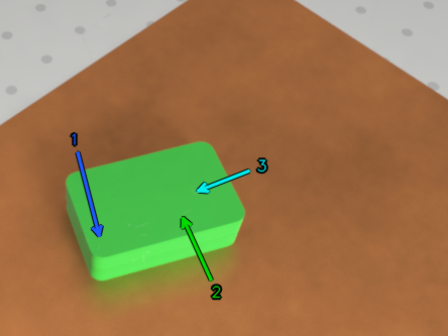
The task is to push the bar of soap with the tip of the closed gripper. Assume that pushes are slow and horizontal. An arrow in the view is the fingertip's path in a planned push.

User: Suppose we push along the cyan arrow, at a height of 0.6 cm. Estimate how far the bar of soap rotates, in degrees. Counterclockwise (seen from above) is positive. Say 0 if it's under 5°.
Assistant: 0
